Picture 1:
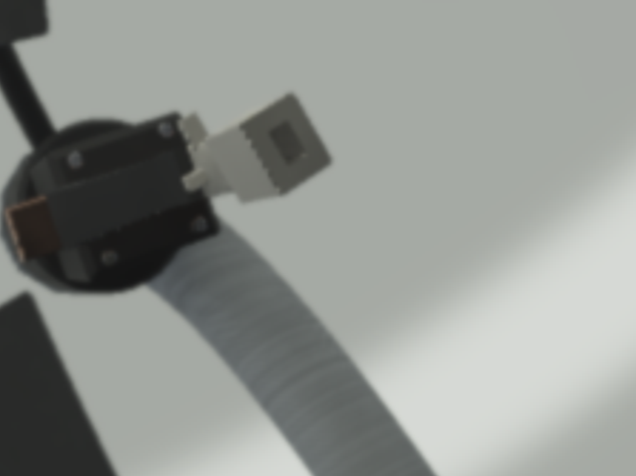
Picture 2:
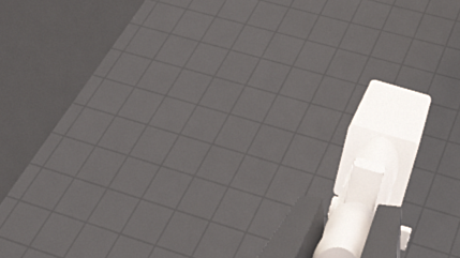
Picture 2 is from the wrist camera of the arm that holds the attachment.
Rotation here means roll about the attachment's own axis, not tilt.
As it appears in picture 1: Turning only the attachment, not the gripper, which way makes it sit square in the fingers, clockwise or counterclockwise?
Clockwise

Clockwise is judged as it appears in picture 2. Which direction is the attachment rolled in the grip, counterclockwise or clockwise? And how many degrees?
Clockwise, 12°

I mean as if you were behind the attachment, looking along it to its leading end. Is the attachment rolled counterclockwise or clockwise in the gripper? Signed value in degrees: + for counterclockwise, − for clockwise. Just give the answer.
-12
